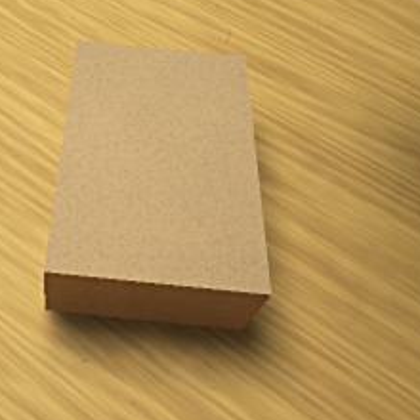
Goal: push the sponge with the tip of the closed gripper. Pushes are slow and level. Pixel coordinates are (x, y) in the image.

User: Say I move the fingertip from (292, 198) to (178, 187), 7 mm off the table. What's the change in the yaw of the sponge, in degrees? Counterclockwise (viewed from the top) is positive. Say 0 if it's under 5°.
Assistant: 0
